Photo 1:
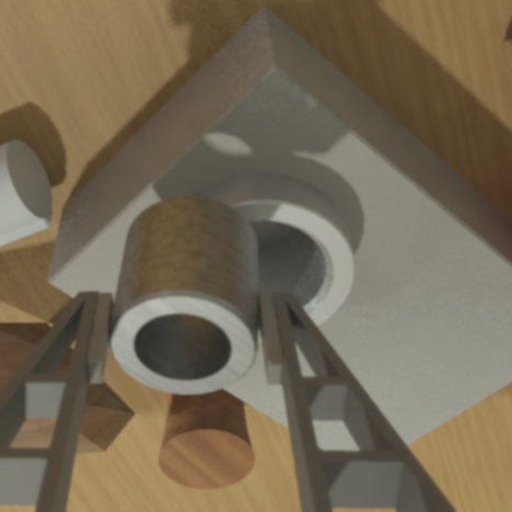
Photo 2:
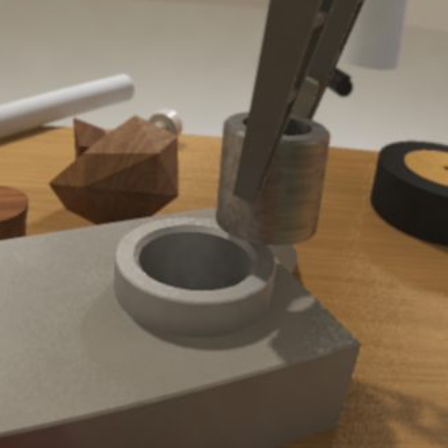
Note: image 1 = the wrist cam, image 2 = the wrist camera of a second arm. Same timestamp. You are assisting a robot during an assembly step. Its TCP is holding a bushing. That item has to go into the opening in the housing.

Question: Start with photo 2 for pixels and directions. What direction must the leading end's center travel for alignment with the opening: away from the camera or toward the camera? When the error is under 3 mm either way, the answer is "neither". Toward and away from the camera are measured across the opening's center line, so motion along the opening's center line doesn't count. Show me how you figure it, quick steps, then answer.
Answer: Photo 2: leading end at (266, 222), opening at (195, 255)
Photo 1: leading end at (191, 248), opening at (260, 277)
Let g be the gap along the axis, d the offset away from photo 2's camera, and s the offset to the right in photo 2
s ≈ 15.3 mm
In photo 2 it looks 8.9 mm out along the axis: 0.85 g + 0.52 d - 0.03 s = 8.9
In photo 1 it looks -11.7 mm across the axis (right is positive): -0.98 d - 0.19 s = -11.7
Solving: g = 5.5 mm, d = 9.0 mm
Answer: toward

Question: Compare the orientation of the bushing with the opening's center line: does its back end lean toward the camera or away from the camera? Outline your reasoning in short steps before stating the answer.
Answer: If it were straight, the bushing would be seen about 62° from end-on
It's seen about 66° from end-on
Its back end leans 66 - 62 = 4° away from the camera, so its leading end points toward the camera
Answer: away
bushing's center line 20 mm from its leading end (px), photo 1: (184, 331)
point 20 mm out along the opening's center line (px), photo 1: (268, 354)
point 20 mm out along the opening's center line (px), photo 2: (201, 174)
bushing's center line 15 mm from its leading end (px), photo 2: (273, 161)
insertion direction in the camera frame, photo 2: [-0.03, 0.87, 0.49]
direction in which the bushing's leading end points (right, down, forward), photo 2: [-0.04, 0.90, 0.43]
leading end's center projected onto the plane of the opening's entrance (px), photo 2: (263, 242)
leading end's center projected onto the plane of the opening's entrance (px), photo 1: (191, 229)
